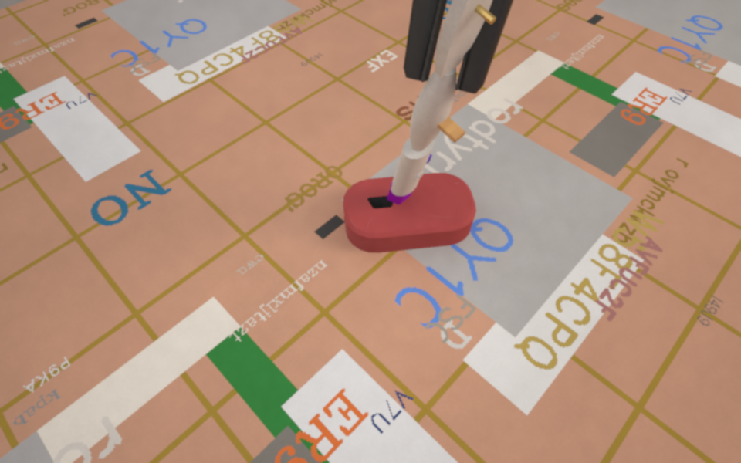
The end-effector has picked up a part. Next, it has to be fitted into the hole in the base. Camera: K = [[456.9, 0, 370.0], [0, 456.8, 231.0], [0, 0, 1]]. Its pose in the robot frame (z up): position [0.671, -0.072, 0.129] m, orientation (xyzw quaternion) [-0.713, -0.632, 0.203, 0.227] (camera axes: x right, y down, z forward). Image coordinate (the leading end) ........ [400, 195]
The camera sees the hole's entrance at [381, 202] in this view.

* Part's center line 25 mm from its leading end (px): [414, 156]
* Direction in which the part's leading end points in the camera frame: [-0.10, 0.37, 0.92]
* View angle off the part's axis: 28°
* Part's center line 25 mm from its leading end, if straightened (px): [404, 139]
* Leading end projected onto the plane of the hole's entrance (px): [399, 200]
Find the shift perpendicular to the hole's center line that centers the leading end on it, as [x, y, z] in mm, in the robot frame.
[-0.1, -6.1, 0.0]
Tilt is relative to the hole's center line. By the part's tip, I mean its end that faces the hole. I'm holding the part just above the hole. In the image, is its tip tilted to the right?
No
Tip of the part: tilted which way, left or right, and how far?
7° to the left
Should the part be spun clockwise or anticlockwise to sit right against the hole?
clockwise
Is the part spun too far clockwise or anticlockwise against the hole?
anticlockwise
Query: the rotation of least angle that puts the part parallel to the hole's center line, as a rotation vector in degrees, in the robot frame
[4, -14, 0]
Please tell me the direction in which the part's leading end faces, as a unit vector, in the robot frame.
[-0.25, -0.08, -0.97]
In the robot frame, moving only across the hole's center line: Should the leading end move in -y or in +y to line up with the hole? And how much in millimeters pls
6.1 mm -y
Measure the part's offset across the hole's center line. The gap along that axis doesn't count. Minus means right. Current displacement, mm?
-6.1 mm
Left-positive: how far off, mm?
-6.1 mm
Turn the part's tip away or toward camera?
toward
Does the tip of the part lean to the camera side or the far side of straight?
It leans to the far side, by 13°.
